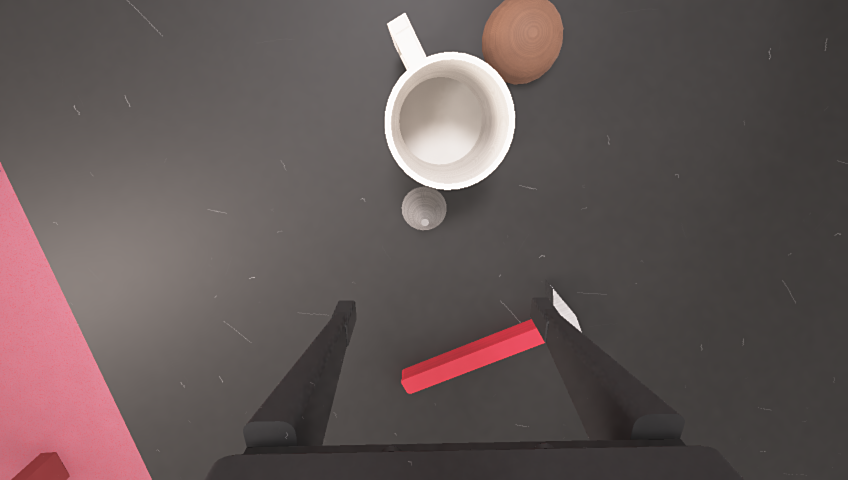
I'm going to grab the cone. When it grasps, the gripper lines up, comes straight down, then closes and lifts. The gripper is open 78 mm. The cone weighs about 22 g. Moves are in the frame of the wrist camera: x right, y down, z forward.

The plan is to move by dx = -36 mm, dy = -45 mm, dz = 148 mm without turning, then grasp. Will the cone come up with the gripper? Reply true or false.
false

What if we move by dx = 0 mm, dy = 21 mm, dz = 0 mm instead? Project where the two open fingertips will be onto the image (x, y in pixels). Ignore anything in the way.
(356, 356) and (530, 353)

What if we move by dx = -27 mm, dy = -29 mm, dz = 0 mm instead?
(296, 244) and (470, 242)
